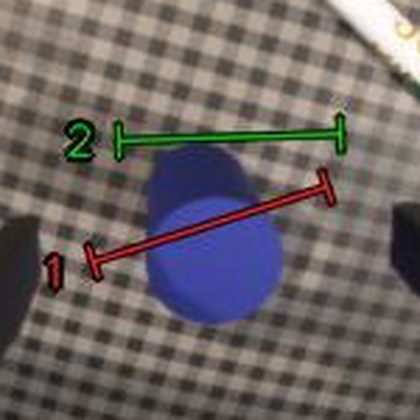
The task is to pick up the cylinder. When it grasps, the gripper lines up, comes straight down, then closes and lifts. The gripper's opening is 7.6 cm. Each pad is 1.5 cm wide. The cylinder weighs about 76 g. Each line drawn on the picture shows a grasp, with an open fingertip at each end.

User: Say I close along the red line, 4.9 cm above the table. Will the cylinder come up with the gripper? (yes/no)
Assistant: yes
